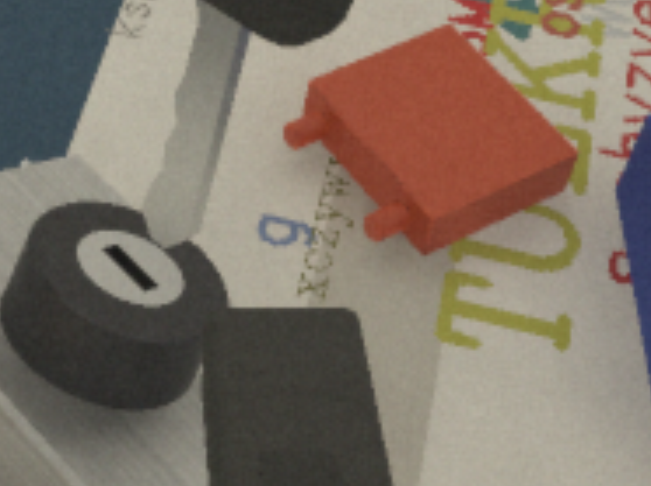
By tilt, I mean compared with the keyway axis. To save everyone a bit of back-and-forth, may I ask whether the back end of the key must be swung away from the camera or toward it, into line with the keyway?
Away

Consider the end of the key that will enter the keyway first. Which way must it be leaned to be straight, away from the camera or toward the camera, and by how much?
Toward the camera, 5°

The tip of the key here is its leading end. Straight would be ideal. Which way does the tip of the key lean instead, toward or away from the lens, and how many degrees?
Away from the lens, 5°

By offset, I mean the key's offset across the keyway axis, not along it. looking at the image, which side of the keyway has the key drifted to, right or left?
right

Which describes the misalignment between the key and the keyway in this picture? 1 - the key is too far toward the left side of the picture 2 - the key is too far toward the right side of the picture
2

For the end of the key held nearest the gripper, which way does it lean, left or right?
left

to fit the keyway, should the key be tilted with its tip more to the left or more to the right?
left

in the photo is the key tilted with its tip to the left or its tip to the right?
right

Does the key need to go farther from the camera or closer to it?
Farther from the camera, by 5.6 mm.

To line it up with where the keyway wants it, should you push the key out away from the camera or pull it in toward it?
Push out
